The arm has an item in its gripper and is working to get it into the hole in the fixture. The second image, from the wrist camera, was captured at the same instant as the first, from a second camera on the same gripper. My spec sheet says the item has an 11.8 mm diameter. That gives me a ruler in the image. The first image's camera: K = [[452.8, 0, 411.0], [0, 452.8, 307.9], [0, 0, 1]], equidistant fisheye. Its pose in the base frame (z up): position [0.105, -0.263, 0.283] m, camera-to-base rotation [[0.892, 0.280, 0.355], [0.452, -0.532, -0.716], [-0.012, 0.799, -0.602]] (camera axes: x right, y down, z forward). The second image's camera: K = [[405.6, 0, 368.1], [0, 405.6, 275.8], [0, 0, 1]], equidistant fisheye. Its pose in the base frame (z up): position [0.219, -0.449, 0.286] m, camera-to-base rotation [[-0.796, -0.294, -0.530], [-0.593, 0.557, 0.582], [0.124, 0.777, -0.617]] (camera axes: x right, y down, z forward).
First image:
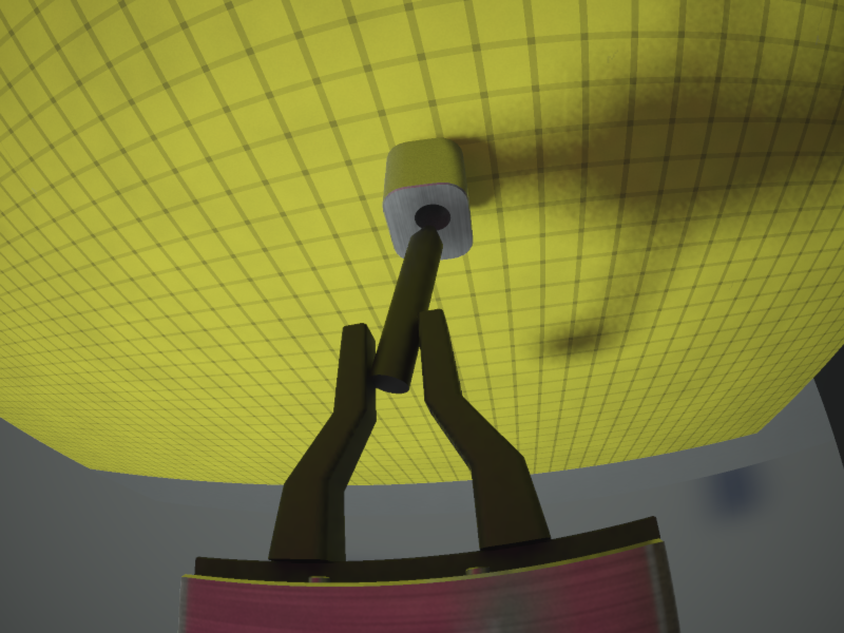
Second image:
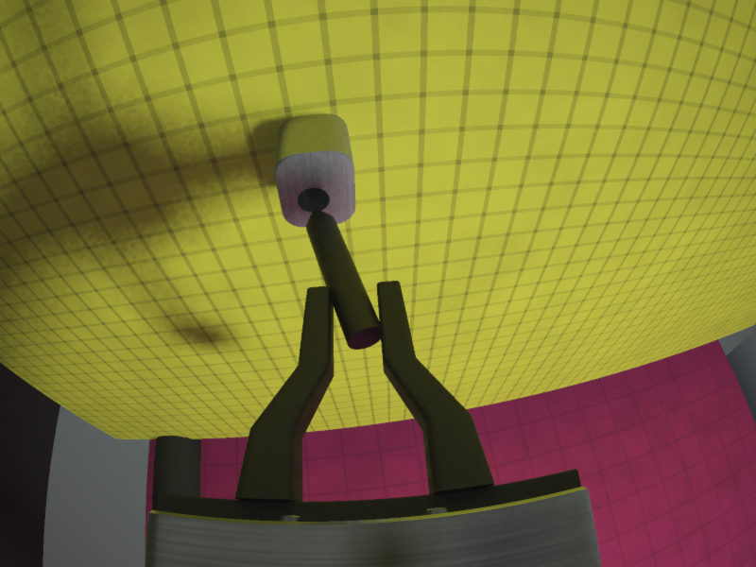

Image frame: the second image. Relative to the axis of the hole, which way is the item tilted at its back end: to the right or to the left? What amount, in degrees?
Right, 12°

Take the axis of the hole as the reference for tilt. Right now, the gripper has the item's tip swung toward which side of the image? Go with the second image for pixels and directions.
Left

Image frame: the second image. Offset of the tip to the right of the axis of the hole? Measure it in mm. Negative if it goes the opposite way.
0.9

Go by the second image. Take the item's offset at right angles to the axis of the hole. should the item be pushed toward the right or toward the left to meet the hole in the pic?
toward the left

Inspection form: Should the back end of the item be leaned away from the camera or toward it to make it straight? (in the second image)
The back end should be leaned 2° away from the camera.

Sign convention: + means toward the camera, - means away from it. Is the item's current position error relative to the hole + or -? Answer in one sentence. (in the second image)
The error is -.
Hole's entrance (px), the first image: [432, 218]
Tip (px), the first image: [430, 229]
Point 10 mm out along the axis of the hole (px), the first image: [433, 237]
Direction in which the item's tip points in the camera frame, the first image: [0.21, -0.81, 0.54]
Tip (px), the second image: [316, 214]
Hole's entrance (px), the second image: [313, 200]
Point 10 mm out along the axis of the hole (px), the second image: [314, 216]
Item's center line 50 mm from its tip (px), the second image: [355, 312]
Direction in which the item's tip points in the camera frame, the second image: [-0.33, -0.73, 0.60]
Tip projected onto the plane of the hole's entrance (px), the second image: [315, 202]
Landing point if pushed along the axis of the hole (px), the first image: [429, 216]

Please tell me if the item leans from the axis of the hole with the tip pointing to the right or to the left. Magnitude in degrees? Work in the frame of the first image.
Right, 12°

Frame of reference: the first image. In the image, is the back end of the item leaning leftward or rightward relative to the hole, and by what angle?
Leftward, 12°
